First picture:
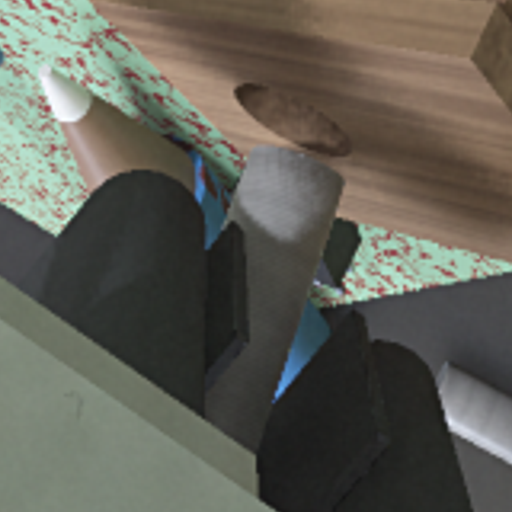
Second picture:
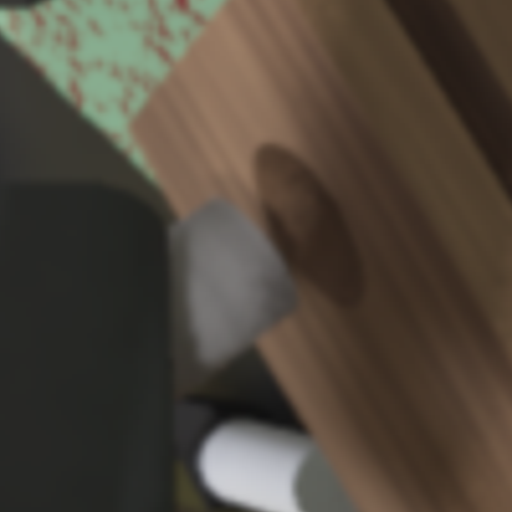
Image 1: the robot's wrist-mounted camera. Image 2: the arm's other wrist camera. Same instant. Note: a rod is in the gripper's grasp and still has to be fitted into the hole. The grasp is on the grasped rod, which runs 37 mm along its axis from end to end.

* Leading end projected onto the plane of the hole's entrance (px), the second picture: [287, 234]
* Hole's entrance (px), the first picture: [292, 120]

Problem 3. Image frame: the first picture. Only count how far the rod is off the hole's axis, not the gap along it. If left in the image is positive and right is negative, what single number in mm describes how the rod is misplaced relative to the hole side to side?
-2.4 mm

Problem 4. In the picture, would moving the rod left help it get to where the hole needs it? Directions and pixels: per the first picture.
Yes

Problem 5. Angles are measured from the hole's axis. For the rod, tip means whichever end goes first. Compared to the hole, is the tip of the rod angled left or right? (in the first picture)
Left.
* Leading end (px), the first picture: [297, 168]

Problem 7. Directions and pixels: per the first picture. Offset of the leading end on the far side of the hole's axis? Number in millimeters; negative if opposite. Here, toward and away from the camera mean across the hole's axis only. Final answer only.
3.2

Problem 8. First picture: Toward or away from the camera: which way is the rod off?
Away from the camera
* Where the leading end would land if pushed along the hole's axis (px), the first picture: [310, 142]
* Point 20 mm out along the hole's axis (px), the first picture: [189, 317]
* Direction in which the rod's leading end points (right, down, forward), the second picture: [0.80, -0.57, 0.20]
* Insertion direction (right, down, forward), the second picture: [0.84, -0.47, 0.27]
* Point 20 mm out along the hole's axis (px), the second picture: [50, 378]
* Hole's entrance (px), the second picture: [308, 225]
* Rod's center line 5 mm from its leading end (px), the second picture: [195, 298]
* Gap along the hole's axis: 2.8 mm
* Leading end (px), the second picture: [253, 253]
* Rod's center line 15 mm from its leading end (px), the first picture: [243, 323]

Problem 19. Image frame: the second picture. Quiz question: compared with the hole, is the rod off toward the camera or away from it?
Away from it
